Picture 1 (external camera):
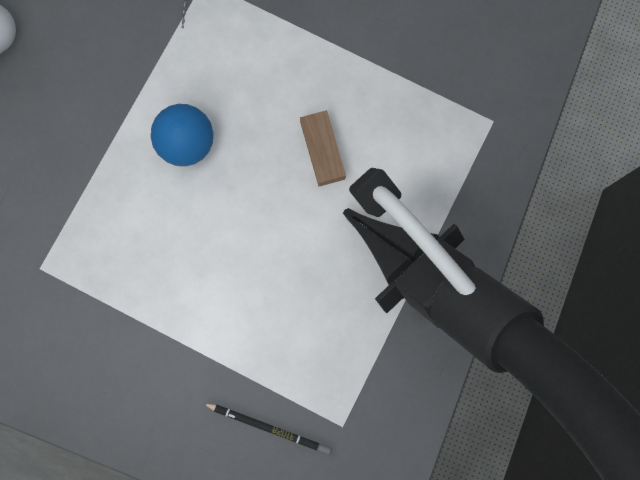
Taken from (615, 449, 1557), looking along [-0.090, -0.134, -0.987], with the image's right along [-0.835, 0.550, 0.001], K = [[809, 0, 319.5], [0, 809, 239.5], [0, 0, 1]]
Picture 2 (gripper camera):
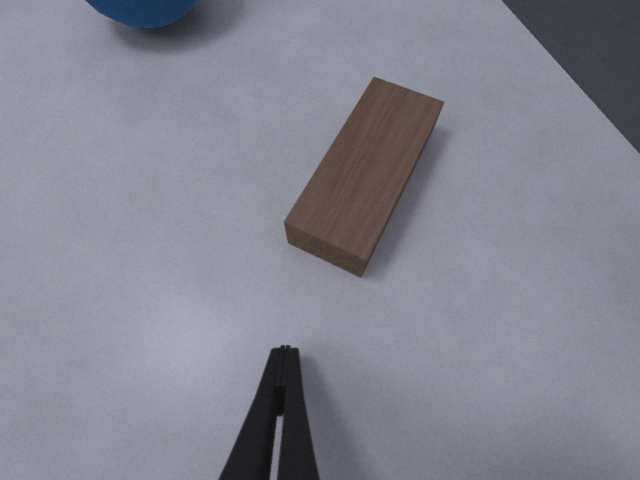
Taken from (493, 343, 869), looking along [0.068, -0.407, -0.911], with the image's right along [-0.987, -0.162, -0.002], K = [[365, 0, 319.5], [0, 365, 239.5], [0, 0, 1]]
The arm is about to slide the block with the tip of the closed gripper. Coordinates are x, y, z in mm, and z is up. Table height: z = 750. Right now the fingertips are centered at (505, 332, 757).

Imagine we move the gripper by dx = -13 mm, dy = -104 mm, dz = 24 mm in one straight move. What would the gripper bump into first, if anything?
The block
